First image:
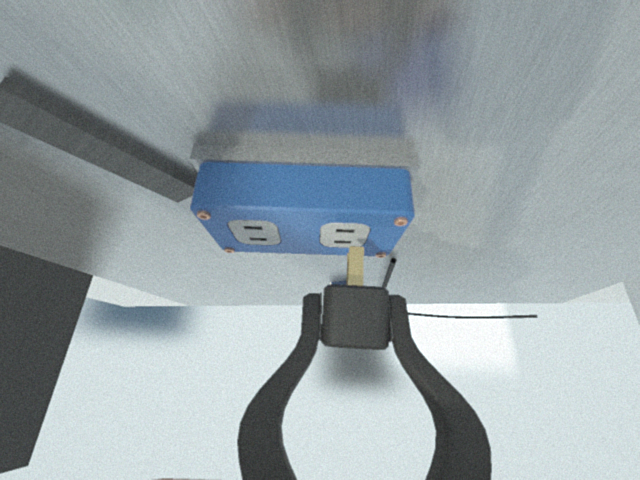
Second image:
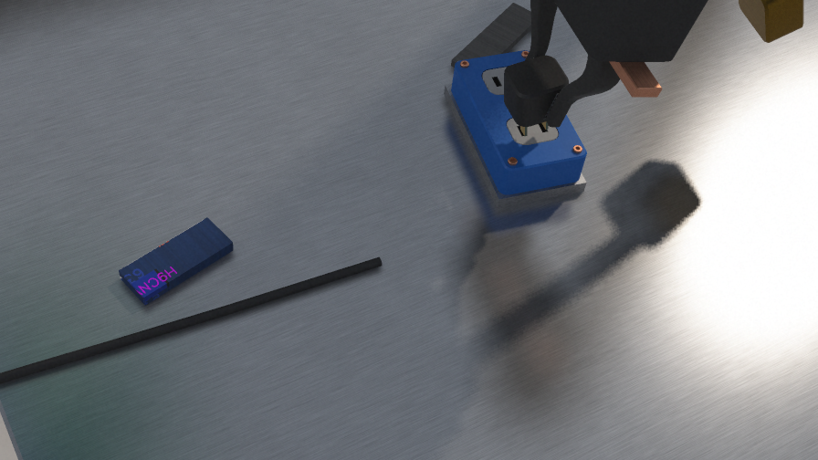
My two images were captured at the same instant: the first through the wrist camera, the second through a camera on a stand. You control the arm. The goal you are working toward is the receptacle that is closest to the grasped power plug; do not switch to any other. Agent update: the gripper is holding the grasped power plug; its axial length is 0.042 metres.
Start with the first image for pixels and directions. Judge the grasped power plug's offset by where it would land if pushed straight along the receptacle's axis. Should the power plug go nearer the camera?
Yes
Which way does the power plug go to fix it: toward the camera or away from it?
Toward the camera, 3 mm.
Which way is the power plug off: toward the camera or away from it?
Away from the camera, 3 mm.
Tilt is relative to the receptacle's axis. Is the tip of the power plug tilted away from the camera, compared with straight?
No
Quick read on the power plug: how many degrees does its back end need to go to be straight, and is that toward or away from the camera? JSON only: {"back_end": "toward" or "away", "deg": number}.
{"back_end": "toward", "deg": 8}
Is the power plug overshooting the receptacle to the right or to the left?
right
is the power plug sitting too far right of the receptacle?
yes
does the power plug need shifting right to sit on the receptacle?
no
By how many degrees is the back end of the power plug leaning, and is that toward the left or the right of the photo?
2°, toward the left.
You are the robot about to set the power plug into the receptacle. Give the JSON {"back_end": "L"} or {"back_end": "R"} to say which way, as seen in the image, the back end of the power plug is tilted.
{"back_end": "L"}
